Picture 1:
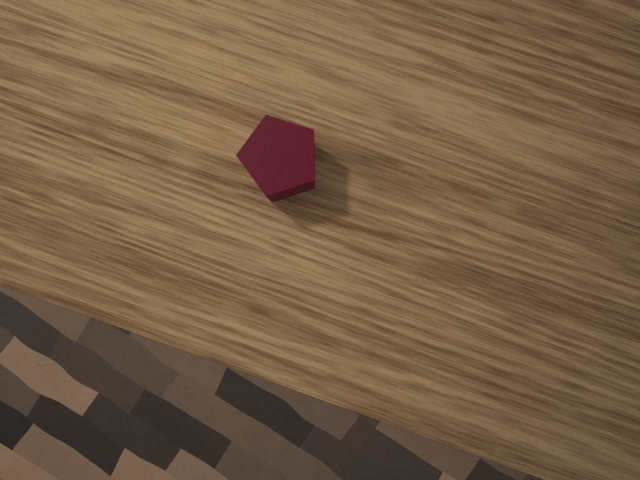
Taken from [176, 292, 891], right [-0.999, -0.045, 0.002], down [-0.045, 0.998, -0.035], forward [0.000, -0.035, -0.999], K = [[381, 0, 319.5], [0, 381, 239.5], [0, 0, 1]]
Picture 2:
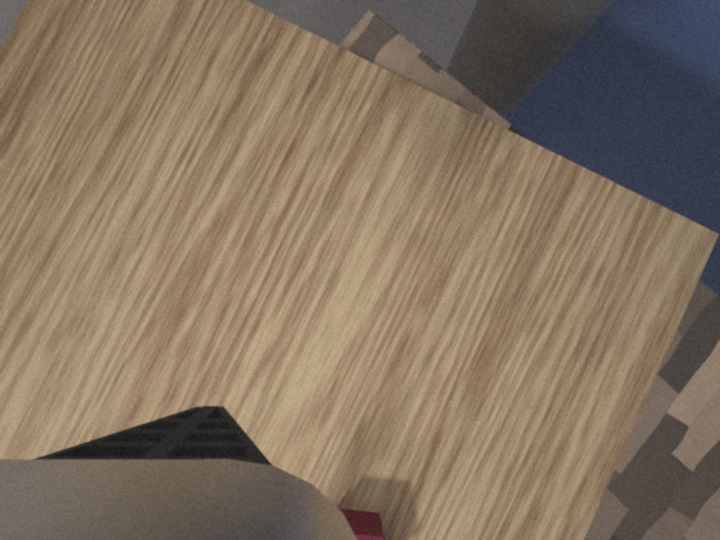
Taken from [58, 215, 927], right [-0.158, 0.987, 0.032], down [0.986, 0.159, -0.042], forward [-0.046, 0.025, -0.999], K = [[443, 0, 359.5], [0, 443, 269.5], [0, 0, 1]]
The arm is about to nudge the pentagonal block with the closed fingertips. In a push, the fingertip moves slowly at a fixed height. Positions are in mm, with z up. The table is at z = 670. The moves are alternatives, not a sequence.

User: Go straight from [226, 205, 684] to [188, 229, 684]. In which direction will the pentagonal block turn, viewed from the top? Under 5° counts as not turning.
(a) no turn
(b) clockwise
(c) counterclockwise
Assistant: b

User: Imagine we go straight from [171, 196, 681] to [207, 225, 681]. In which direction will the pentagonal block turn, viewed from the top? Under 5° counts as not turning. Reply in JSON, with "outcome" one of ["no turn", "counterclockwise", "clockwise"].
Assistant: {"outcome": "counterclockwise"}

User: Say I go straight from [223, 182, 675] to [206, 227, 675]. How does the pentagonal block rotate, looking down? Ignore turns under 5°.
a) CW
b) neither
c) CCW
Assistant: b

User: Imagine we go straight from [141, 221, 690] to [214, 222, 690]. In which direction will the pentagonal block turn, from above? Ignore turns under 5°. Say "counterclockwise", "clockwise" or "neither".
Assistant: counterclockwise

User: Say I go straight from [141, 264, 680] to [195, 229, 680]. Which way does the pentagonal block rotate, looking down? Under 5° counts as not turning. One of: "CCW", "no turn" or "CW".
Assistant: CCW

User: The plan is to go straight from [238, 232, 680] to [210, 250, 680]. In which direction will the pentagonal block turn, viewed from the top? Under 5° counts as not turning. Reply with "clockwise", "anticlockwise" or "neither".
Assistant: anticlockwise

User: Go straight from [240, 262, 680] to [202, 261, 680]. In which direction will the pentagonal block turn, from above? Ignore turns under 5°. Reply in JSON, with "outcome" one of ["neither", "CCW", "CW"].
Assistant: {"outcome": "CCW"}

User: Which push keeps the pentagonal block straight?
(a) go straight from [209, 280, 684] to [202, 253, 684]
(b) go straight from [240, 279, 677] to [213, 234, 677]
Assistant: (a)

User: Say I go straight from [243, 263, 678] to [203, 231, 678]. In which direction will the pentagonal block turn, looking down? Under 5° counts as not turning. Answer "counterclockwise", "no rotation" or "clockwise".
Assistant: clockwise

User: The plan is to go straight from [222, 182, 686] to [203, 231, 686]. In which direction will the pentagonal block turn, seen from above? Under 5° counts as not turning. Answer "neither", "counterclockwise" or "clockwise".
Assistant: neither

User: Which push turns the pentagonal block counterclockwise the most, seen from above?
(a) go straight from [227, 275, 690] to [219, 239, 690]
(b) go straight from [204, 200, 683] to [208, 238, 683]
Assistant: (b)
